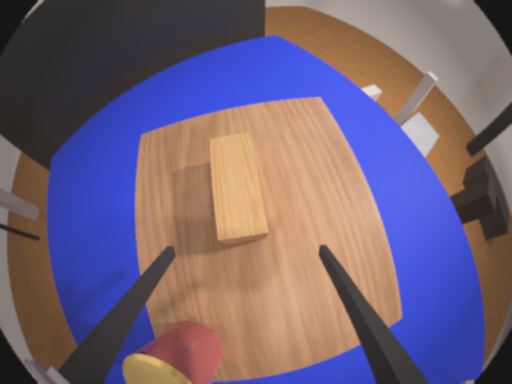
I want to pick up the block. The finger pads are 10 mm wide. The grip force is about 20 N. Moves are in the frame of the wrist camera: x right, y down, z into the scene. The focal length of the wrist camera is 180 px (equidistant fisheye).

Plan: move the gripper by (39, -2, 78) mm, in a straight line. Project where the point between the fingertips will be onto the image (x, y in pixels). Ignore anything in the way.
(282, 228)

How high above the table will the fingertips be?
16 mm

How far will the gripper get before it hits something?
About 58 mm

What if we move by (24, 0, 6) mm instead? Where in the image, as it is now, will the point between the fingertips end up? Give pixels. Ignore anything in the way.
(276, 250)

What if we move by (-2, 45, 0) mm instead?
(243, 303)

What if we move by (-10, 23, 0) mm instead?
(232, 280)

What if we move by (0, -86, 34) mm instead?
(247, 145)

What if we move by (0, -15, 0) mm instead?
(244, 233)

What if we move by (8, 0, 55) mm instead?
(255, 235)

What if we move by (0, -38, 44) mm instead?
(247, 198)
